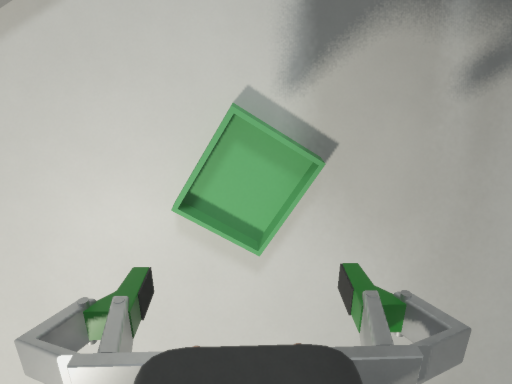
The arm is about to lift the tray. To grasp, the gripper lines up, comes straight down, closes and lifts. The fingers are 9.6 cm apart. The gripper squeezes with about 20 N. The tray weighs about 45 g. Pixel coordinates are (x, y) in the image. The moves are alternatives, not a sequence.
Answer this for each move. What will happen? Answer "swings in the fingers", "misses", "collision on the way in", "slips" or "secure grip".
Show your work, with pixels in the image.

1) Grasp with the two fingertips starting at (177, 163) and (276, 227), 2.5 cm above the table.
Way in: clear.
Between the pads: nothing. They close 0.5 cm short of it.
Answer: misses

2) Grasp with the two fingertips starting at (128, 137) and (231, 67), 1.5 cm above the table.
Way in: clear.
Between the pads: nothing. They close 1.5 cm to the side of it.
Answer: misses
